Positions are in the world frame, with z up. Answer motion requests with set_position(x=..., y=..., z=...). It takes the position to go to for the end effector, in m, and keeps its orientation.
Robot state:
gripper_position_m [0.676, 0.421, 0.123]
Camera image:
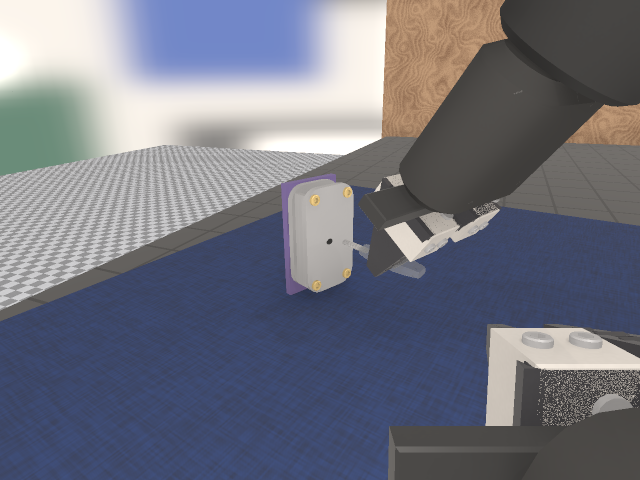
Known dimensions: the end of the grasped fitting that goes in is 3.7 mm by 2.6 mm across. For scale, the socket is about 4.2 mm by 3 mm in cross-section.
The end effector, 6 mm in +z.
set_position(x=0.676, y=0.421, z=0.129)
